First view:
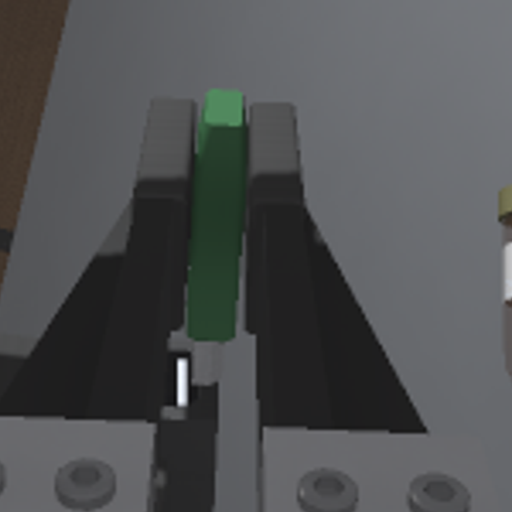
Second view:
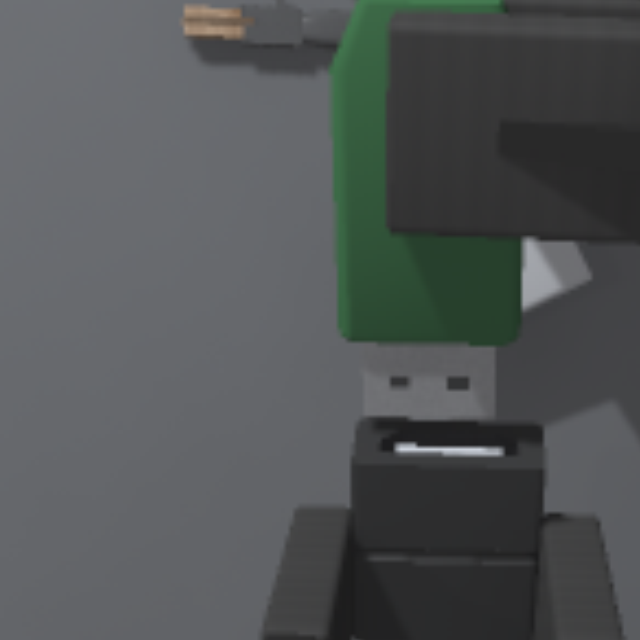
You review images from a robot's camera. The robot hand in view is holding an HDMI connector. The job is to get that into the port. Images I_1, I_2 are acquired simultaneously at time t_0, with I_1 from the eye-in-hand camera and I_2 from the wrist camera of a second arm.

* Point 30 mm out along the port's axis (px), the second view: [458, 159]
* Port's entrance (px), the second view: [449, 443]
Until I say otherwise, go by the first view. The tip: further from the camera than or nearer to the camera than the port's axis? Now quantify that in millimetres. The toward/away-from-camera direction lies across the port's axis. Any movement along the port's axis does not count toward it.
2.3 mm further
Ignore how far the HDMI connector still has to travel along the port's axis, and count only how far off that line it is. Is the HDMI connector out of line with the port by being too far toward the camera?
No
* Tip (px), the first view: [208, 359]
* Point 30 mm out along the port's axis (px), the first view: [186, 201]
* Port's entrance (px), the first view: [182, 377]
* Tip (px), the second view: [430, 411]
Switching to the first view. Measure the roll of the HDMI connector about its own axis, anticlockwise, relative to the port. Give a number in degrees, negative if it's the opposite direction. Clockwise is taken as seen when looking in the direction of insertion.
-2
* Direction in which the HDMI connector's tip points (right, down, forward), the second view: [0.00, 0.84, 0.54]
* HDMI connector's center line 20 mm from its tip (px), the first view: [215, 244]
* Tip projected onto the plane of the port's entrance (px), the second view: [429, 426]
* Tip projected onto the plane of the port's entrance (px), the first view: [207, 369]
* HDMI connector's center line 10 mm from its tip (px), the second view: [430, 323]
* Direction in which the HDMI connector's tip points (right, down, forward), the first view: [-0.06, 0.90, 0.44]
